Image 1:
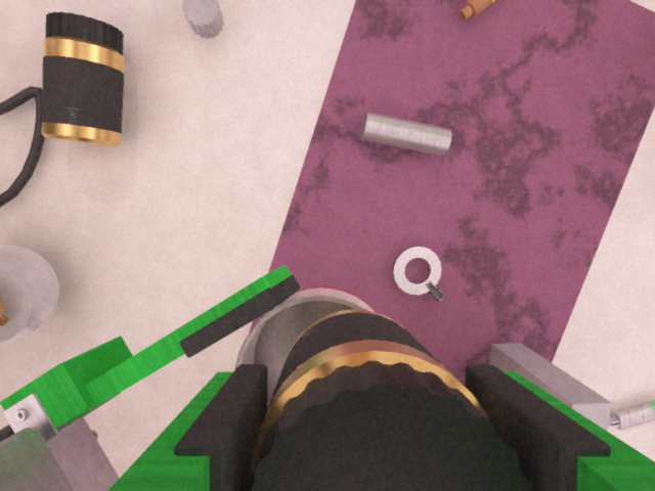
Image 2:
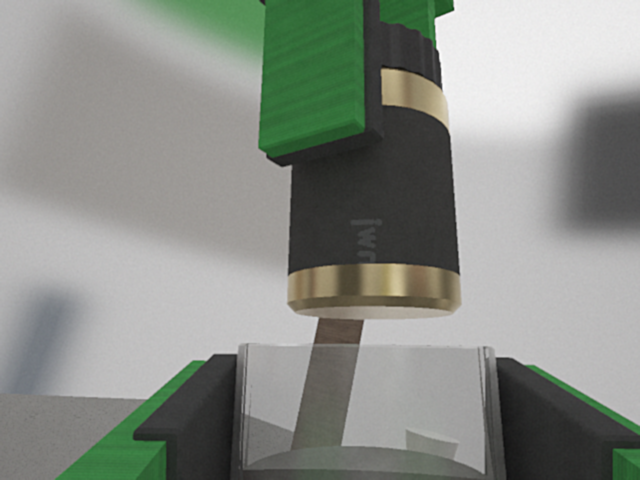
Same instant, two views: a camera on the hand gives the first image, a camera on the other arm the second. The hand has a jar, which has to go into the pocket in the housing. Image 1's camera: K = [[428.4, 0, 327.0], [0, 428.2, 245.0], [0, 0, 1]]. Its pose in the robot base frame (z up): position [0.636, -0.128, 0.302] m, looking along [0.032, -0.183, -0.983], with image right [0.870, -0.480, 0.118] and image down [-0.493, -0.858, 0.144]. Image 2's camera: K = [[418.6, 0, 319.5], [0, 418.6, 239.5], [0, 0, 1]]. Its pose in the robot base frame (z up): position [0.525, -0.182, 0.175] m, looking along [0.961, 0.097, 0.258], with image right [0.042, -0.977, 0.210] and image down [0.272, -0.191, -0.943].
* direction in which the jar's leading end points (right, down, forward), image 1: [0.00, 0.01, 1.00]
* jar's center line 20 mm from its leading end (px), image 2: (371,234)
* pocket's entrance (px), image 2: (362,344)
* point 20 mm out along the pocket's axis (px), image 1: (318,404)
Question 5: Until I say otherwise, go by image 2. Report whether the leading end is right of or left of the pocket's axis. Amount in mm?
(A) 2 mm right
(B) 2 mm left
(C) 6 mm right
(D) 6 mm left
A
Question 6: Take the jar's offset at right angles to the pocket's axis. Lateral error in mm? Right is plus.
2 mm
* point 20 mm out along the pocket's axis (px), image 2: (361,253)
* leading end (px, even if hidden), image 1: (355,380)
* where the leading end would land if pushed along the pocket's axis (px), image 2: (372,345)
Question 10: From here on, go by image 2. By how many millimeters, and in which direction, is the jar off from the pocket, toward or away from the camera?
10 mm away from the camera
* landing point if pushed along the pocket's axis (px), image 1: (353,373)
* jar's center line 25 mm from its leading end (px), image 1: (362,413)
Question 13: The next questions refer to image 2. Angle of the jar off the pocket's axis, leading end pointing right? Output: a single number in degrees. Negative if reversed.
-0.2
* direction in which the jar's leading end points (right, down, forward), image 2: [-0.02, 0.97, -0.25]
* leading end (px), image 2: (372,314)
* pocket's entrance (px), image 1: (319,381)
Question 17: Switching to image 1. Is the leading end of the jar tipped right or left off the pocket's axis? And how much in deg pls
left, 0.4°
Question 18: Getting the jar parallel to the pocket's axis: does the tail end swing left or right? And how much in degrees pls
left, 0.4°
